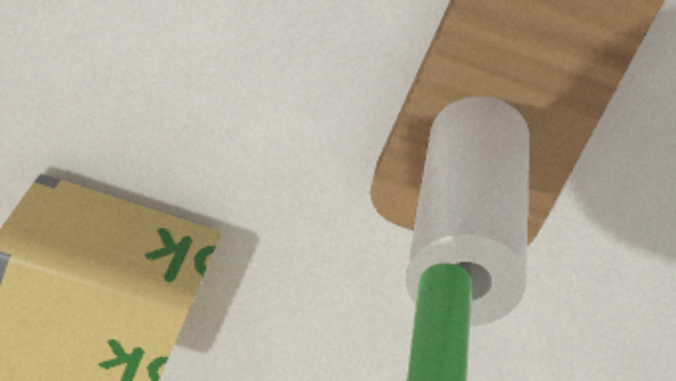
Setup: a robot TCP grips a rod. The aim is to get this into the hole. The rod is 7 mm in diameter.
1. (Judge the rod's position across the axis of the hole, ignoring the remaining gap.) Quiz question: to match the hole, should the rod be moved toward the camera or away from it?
Away from it

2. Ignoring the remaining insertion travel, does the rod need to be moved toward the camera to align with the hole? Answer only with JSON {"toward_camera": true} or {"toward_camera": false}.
{"toward_camera": false}

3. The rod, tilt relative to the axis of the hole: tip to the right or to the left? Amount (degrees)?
2 deg left

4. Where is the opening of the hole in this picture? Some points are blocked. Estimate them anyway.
(466, 281)

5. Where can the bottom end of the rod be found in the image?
(445, 284)

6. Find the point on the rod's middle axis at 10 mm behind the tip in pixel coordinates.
(439, 348)

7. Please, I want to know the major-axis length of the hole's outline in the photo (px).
51

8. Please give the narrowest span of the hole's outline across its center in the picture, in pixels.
39

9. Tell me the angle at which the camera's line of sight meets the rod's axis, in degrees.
45

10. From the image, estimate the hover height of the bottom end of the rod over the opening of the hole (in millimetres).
8.8

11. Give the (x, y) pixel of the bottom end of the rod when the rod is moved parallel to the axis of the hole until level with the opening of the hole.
(451, 234)

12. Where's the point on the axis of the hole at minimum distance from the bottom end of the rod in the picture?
(461, 333)

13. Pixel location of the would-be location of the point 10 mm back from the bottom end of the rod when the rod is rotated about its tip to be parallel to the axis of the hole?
(437, 349)

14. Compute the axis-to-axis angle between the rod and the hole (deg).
2
